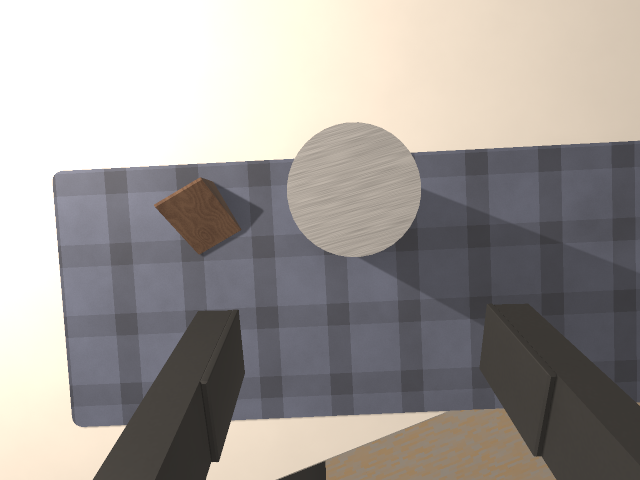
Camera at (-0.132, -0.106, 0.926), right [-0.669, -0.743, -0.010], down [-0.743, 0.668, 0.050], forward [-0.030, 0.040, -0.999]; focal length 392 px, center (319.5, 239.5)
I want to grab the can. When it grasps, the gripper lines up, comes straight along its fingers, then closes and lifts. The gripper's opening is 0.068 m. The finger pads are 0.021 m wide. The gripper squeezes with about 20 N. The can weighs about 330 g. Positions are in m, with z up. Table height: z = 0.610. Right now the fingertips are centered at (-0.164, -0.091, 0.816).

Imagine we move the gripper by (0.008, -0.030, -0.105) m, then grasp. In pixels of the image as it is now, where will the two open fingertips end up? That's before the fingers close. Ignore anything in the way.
(312, 235) and (436, 232)

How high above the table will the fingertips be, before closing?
0.101 m

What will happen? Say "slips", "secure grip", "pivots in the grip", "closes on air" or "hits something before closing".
hits something before closing
